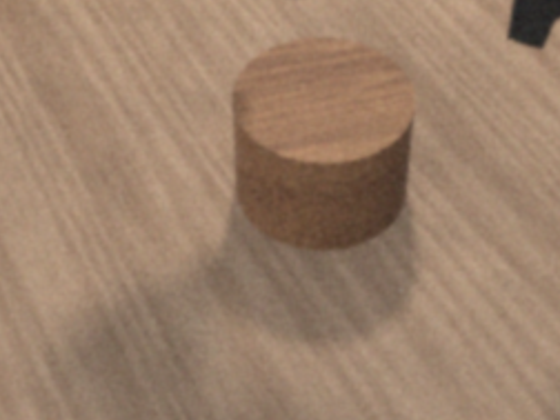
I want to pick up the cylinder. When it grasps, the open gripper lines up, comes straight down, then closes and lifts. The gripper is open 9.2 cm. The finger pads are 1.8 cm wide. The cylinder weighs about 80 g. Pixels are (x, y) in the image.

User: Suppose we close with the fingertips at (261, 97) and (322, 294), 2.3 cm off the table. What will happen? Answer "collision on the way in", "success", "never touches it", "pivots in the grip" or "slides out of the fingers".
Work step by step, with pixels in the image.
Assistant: Way in: a finger hits the cylinder at (264, 52).
Answer: collision on the way in
